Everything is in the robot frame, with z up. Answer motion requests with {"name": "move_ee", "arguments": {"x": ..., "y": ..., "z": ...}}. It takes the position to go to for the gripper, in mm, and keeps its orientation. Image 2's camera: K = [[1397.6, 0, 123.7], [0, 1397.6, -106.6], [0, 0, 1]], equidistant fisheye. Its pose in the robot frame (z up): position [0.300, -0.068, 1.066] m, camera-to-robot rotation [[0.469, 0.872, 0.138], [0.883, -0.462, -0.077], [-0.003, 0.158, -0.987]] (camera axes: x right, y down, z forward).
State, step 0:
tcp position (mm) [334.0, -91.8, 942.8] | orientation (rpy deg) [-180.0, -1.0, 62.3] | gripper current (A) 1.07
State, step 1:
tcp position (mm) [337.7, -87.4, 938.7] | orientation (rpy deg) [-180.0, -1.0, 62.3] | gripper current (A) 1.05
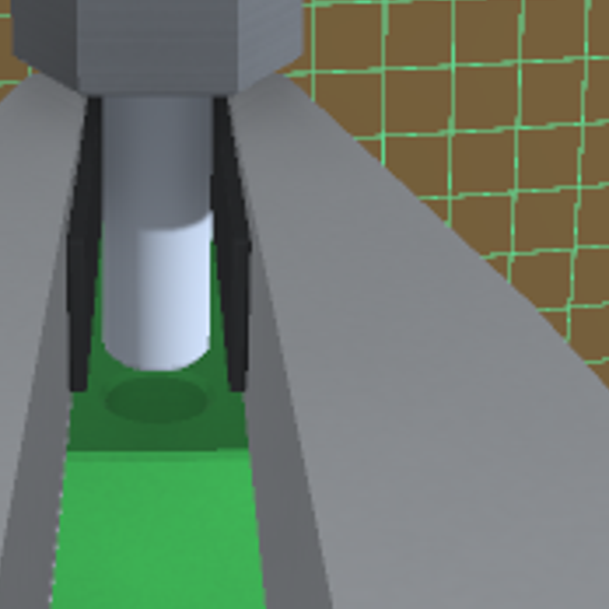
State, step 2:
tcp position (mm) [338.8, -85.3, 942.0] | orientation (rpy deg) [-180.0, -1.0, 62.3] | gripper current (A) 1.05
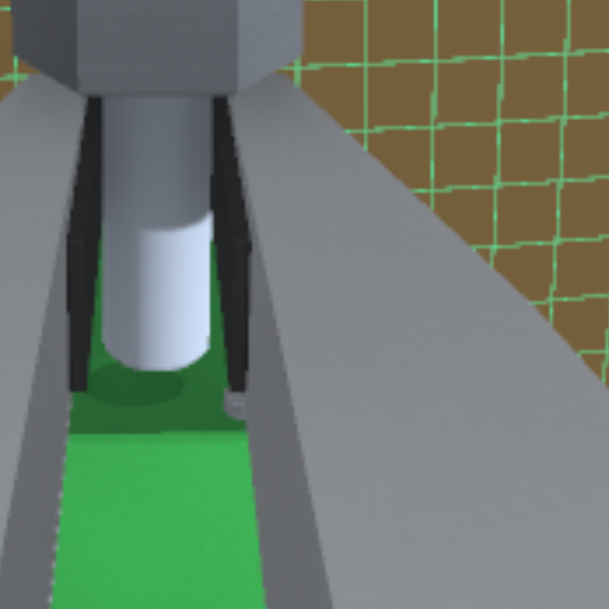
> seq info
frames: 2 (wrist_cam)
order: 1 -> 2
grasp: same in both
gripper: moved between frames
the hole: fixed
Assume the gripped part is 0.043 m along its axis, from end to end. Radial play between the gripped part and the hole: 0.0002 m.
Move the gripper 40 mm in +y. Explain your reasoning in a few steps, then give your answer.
Now at [338.8, -85.3, 942.0]
Move by [0.0, 40.0, 0.0]
x: 338.8 + 0.0 = 338.8
y: -85.3 + 40.0 = -45.3
z: 942.0 + 0.0 = 942.0
=> {"name": "move_ee", "arguments": {"x": 338.8, "y": -45.3, "z": 942.0}}
